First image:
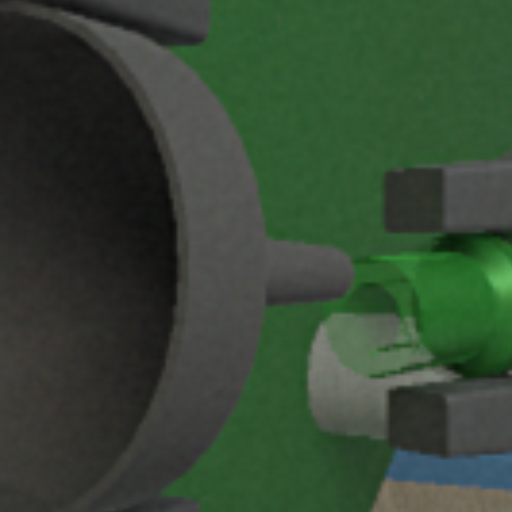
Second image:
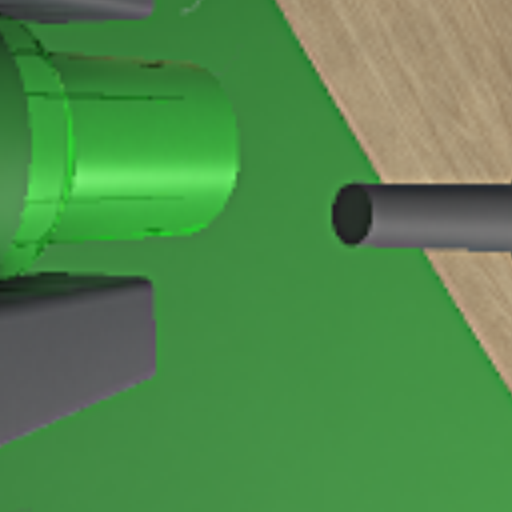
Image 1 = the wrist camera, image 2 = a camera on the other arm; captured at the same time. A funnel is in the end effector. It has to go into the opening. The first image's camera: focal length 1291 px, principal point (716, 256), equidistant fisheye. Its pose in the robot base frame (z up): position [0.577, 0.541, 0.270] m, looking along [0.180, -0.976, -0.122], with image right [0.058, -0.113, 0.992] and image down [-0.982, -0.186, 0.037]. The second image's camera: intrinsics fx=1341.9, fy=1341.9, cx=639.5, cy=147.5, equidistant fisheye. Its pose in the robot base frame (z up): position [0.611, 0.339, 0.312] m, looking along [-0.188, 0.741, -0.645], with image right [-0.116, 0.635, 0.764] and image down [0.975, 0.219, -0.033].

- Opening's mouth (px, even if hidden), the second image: (177, 147)
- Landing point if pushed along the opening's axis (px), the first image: (413, 268)
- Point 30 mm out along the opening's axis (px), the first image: (202, 338)
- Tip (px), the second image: (351, 214)
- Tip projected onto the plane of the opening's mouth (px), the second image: (230, 222)
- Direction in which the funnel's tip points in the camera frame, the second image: [-0.60, -0.05, -0.80]
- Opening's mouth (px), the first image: (371, 317)
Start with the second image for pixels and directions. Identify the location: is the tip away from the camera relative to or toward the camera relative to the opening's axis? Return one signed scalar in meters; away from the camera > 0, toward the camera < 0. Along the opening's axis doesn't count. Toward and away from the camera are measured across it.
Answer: -0.0061
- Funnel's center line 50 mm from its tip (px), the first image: (27, 268)
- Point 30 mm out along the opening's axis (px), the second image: (387, 147)
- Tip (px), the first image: (329, 274)
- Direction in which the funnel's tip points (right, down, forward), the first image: [0.18, 0.02, 0.98]
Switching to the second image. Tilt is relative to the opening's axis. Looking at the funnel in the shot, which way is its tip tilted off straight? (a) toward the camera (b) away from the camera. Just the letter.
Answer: b
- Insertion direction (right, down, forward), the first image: [0.35, -0.03, 0.94]
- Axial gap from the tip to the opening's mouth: 0.0163 m
